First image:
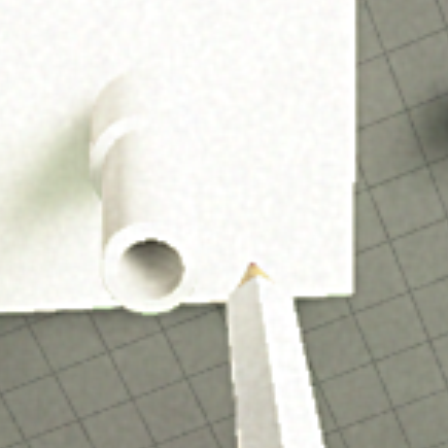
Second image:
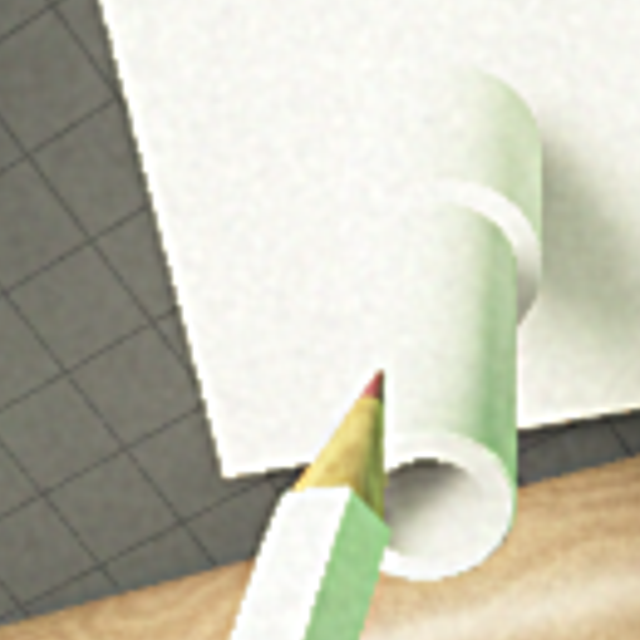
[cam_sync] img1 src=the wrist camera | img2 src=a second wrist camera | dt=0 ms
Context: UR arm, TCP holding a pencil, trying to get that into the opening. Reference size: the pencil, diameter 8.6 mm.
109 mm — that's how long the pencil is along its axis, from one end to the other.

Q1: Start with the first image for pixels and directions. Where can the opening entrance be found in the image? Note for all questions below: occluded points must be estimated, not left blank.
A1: (150, 269)
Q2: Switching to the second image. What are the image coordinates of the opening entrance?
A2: (425, 509)
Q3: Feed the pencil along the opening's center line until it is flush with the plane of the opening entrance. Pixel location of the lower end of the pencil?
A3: (381, 359)
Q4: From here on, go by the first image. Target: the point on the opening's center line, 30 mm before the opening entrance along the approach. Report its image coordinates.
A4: (155, 380)
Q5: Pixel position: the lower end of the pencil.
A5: (251, 264)
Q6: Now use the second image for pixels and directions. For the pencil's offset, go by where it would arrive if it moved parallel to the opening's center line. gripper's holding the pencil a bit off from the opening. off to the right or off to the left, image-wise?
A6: to the left
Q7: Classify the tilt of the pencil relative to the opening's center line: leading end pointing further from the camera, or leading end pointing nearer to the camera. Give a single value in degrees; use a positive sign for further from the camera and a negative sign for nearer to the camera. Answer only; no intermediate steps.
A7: -4
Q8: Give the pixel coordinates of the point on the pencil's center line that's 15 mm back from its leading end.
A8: (340, 498)
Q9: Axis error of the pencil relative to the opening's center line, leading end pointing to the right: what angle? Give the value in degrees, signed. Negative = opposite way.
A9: 8
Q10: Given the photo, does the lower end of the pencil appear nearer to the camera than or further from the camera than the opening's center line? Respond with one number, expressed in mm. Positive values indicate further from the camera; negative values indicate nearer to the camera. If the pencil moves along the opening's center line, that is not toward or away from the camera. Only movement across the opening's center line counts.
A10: -13
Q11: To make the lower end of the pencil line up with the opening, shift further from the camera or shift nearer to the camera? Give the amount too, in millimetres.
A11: 13 mm further
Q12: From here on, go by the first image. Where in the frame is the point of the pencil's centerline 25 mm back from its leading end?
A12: (261, 326)
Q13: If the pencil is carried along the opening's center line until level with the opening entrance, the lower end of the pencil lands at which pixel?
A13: (250, 258)
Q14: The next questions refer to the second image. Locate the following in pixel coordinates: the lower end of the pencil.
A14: (380, 373)
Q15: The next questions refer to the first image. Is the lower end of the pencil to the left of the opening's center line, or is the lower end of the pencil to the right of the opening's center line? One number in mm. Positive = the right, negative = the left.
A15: 13
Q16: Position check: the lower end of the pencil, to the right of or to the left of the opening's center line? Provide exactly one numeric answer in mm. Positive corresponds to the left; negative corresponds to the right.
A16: -13
